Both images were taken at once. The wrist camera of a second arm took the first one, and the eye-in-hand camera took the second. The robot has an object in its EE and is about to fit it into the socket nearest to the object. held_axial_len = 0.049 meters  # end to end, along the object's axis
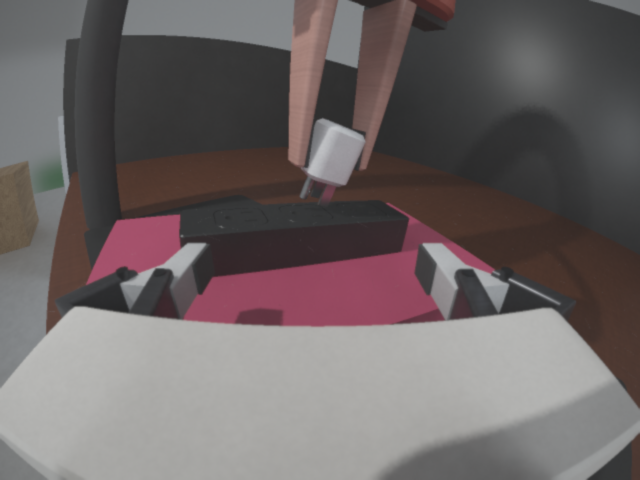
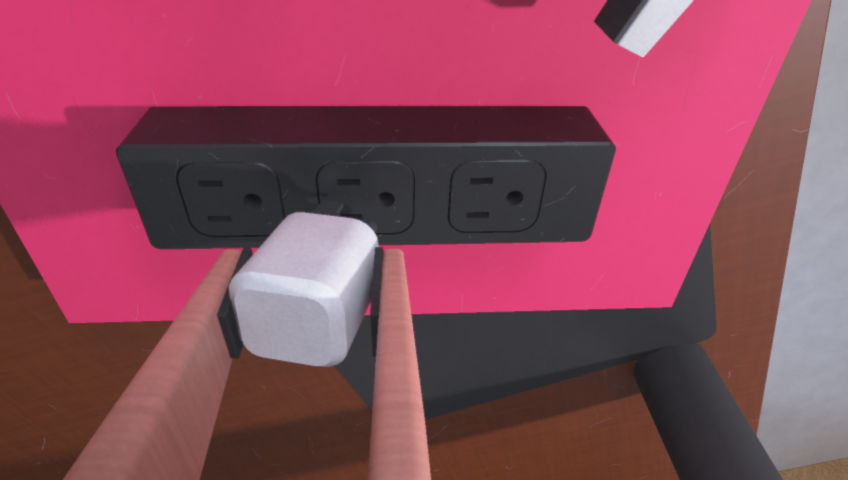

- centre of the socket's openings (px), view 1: (305, 212)
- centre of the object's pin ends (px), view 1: (311, 199)
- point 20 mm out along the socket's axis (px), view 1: (308, 180)
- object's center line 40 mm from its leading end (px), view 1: (336, 140)
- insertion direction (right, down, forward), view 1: [-0.10, 0.90, 0.43]
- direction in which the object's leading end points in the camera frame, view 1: [-0.38, 0.83, 0.41]
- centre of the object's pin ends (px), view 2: (351, 223)
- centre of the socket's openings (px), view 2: (366, 199)
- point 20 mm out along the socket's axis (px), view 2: (364, 240)
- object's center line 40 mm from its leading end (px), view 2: (298, 305)
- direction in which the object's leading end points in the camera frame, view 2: [0.19, -0.51, 0.84]
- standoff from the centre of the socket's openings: 6 mm
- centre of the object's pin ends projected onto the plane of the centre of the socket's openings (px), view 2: (352, 211)
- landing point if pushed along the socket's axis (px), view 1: (310, 209)
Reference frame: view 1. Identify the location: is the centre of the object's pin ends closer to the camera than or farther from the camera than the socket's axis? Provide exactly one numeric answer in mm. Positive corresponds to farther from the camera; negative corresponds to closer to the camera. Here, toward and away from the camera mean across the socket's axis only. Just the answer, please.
6
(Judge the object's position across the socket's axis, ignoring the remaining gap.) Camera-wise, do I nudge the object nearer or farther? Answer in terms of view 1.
nearer
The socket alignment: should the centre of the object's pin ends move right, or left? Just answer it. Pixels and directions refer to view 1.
left
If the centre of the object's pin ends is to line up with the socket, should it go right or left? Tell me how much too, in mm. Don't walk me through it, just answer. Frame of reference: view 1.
left, 3 mm
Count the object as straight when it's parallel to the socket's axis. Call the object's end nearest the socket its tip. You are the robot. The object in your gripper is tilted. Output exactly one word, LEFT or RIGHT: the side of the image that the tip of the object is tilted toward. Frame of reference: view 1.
LEFT
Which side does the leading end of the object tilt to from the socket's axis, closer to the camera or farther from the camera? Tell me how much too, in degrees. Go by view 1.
0°
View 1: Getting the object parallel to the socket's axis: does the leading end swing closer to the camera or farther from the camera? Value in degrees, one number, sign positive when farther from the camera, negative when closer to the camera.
0
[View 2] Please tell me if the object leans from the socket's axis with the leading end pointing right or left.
right
